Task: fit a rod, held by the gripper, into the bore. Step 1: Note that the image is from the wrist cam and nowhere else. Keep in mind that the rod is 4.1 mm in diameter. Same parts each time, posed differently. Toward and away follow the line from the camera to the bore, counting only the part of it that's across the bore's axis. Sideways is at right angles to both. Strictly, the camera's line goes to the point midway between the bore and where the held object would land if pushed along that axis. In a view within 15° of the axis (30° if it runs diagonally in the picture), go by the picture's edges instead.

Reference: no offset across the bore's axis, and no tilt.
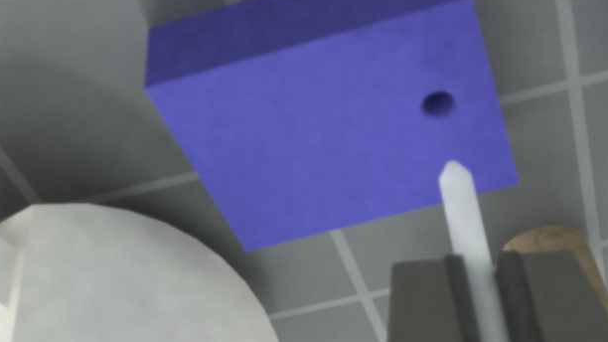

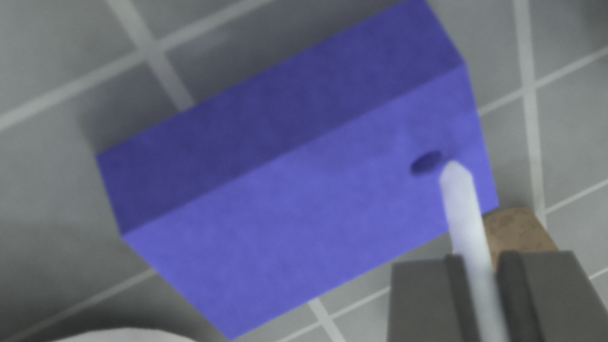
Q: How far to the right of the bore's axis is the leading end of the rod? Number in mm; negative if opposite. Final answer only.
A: 2.7
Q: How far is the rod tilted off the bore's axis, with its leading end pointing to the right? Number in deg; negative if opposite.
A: 14
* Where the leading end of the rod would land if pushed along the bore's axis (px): (450, 162)

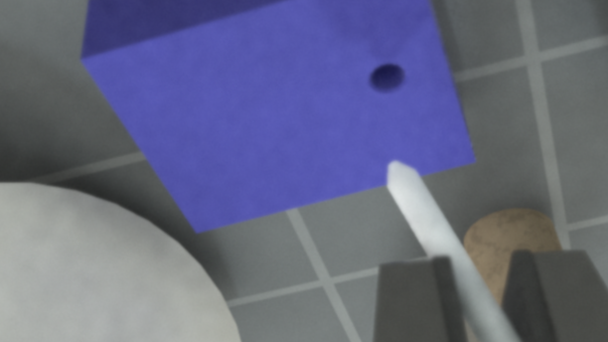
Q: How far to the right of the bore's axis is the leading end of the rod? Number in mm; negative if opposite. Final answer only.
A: -1.2
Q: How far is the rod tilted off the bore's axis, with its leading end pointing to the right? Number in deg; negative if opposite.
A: -19
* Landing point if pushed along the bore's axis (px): (382, 97)

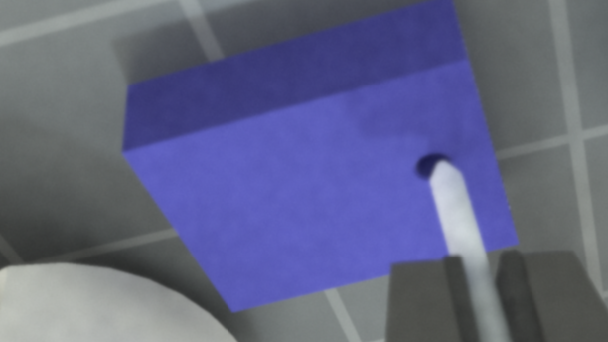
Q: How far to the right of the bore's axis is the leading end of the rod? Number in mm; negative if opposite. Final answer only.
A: 1.1
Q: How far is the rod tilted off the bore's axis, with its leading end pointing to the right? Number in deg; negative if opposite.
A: -3
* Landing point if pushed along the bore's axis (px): (441, 163)

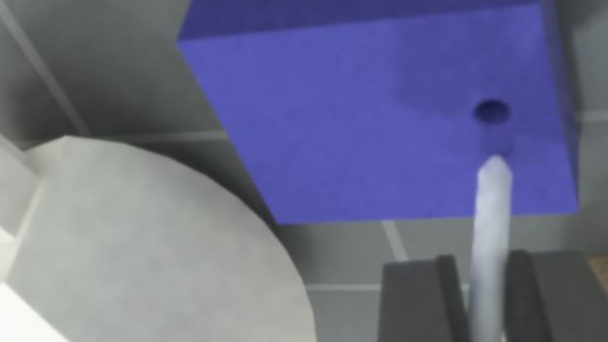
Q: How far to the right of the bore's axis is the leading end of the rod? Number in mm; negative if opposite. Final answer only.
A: 0.8
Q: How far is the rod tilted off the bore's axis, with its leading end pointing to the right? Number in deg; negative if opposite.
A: 0
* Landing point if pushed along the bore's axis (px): (496, 158)

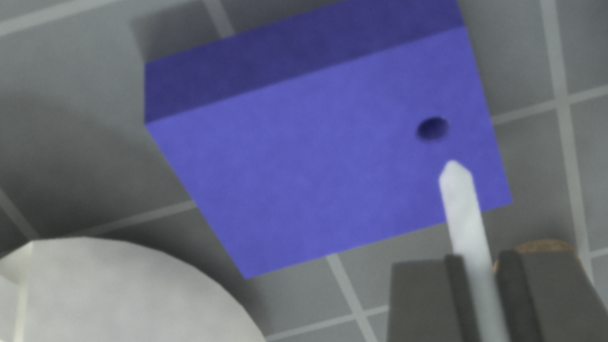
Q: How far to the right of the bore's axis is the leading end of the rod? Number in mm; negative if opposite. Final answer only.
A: 1.1
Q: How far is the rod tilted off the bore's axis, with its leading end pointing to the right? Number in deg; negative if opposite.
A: 3
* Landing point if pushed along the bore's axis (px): (436, 109)

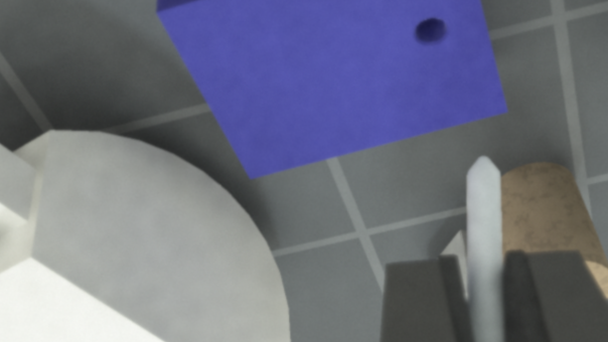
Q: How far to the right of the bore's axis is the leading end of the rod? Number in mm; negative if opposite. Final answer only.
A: 2.9
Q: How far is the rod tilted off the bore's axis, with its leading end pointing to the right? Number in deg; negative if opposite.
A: 10
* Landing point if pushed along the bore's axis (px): (451, 30)

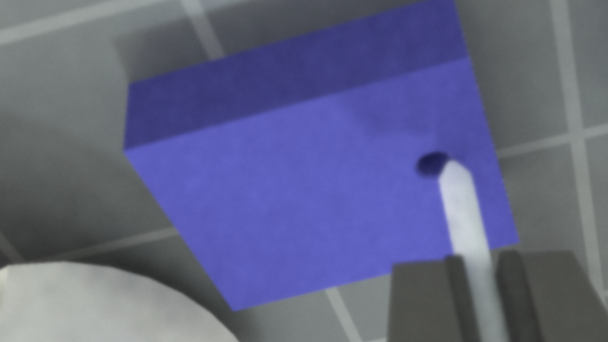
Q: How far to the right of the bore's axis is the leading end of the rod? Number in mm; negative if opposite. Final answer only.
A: 2.2
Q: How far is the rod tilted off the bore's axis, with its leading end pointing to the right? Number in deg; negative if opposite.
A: 0
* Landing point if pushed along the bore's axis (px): (451, 162)
